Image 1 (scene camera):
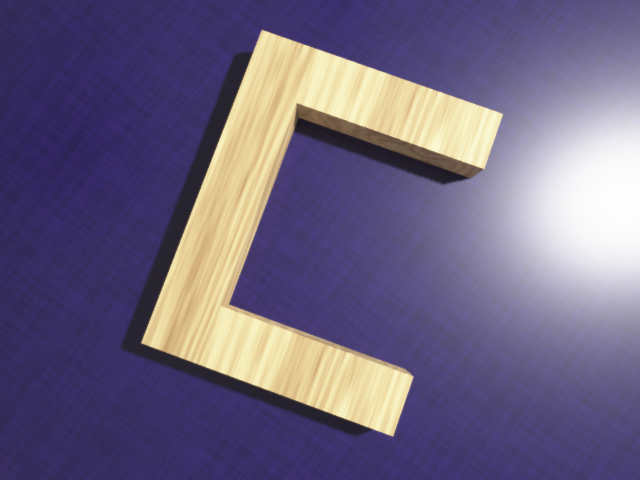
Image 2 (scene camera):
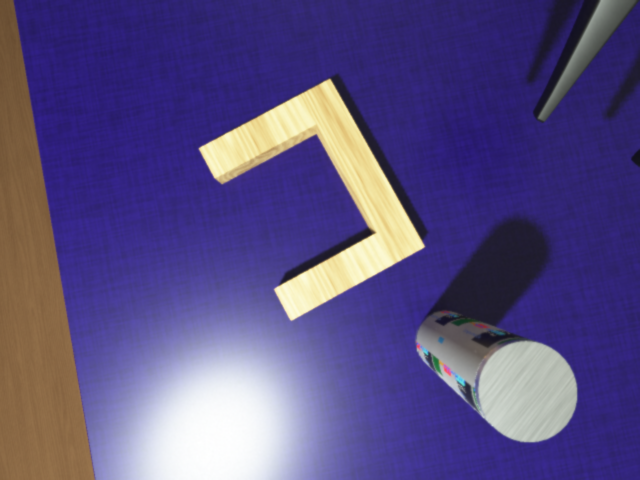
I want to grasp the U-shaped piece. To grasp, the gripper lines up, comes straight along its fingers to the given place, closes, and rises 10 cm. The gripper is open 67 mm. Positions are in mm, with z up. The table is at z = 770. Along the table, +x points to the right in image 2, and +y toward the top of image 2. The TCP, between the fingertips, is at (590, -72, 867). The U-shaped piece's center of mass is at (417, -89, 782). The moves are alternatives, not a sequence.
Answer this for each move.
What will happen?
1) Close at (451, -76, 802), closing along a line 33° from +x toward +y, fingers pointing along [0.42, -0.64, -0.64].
The fingers miss it, and close on air.
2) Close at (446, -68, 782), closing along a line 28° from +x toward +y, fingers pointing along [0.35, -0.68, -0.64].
It's held firmly, and lifts cleanly.
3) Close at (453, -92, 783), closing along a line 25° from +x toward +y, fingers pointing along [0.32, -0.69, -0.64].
It's held firmly, and lifts cleanly.
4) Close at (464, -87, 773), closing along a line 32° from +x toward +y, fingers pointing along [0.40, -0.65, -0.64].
A finger hits the table on the way in.
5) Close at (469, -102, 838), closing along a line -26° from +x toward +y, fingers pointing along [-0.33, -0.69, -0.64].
The fingers miss it, and close on air.
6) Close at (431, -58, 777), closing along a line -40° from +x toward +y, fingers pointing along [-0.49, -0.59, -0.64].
A finger hits the U-shaped piece on the way in.
